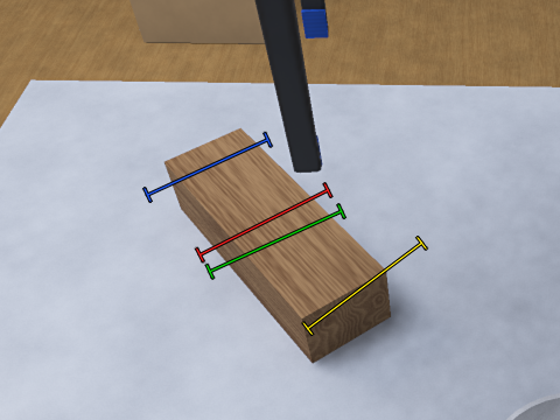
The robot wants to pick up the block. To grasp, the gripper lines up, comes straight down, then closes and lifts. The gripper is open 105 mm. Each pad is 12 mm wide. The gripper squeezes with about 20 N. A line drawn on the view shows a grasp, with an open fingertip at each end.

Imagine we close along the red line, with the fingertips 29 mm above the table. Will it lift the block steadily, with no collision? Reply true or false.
true
